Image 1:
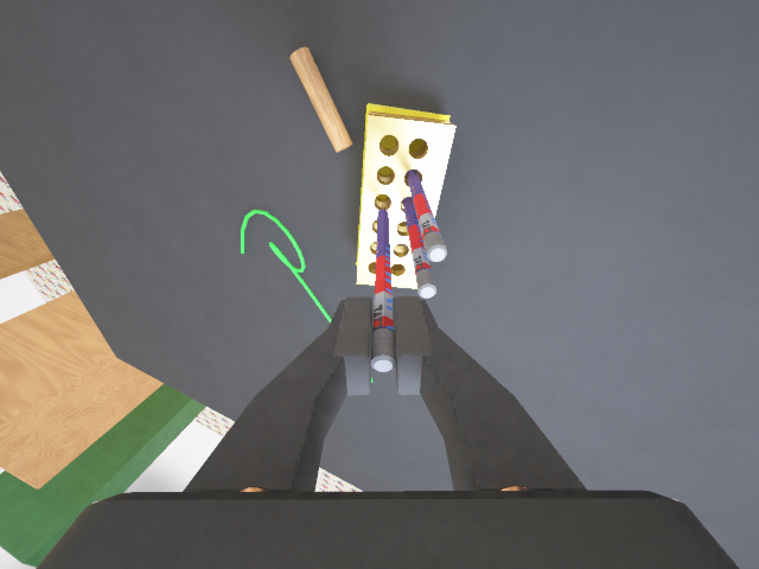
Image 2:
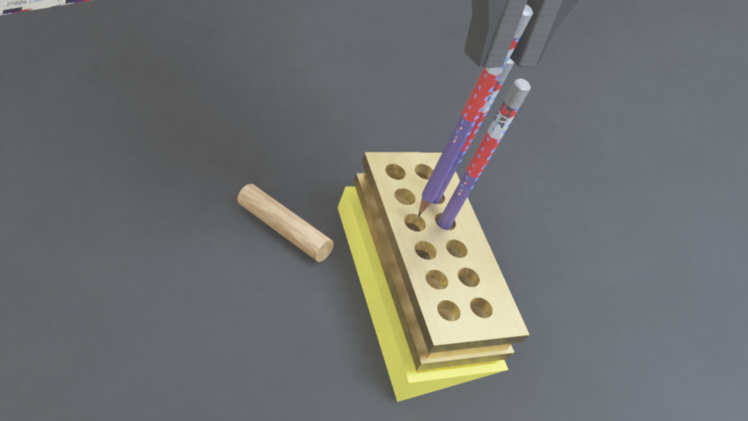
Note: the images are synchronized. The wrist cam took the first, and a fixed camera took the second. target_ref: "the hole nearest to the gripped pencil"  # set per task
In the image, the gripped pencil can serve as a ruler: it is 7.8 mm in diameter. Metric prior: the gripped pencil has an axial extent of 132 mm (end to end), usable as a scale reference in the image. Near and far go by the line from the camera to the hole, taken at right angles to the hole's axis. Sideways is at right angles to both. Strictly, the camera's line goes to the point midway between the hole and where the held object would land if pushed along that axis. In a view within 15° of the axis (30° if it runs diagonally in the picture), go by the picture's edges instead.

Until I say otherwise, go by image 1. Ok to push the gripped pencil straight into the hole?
Yes. It's lined up and straight, so slide it straight in.
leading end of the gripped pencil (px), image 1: x=382, y=205
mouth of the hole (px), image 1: x=382, y=202
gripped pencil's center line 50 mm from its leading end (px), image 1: x=382, y=239
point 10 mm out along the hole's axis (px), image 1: x=382, y=207
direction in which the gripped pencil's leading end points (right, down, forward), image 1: [0.00, -0.58, 0.81]
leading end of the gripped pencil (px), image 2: x=418, y=215
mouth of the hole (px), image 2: x=415, y=222
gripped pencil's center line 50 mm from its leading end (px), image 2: x=451, y=150
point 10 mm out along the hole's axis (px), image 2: x=421, y=210
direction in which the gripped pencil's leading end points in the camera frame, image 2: [-0.28, 0.64, 0.72]
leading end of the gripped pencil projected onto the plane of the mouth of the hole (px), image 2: x=415, y=222
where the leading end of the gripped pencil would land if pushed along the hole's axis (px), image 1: x=382, y=202

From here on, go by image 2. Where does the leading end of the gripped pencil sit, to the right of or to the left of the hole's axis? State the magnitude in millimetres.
0 mm
